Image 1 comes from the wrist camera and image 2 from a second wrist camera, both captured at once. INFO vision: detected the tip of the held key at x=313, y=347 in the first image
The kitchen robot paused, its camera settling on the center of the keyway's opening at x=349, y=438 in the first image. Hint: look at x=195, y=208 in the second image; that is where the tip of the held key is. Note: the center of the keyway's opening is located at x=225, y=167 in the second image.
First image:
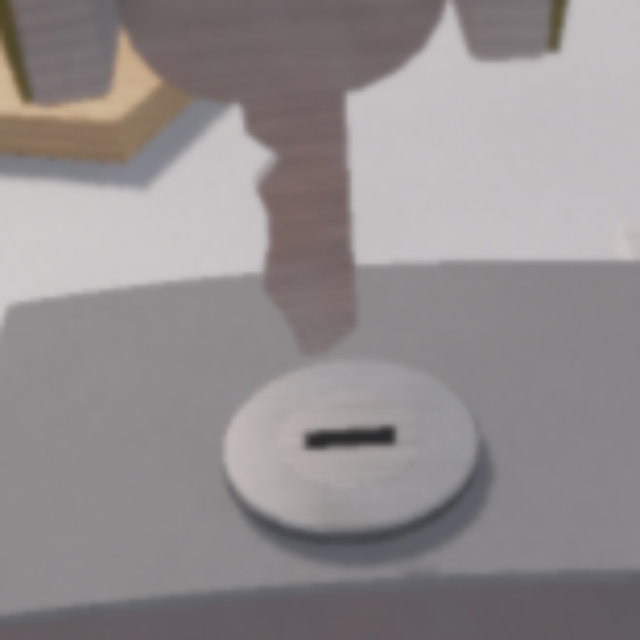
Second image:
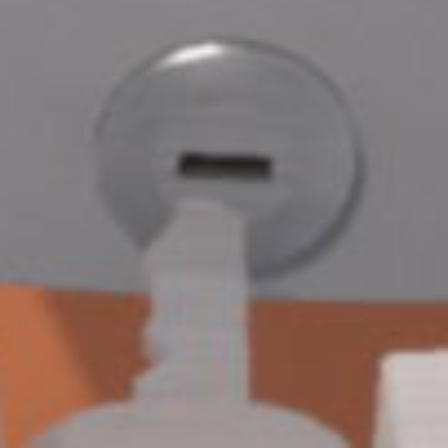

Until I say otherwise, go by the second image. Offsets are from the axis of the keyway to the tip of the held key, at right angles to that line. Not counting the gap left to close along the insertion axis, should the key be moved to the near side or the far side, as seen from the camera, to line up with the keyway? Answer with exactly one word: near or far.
far
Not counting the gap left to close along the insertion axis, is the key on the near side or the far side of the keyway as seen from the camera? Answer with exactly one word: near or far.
near
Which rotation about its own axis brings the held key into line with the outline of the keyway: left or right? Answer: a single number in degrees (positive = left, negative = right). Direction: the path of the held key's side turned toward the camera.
-3
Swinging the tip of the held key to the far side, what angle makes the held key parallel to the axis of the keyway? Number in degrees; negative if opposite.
0
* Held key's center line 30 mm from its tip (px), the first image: x=290, y=79
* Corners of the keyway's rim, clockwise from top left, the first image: x=303, y=431, x=395, y=425, x=396, y=445, x=303, y=451
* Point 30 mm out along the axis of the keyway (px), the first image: x=333, y=194
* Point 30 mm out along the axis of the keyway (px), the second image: x=227, y=358
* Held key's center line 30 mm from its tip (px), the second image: x=189, y=428
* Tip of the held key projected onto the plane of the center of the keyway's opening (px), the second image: x=196, y=147
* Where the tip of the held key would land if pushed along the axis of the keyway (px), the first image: x=320, y=426
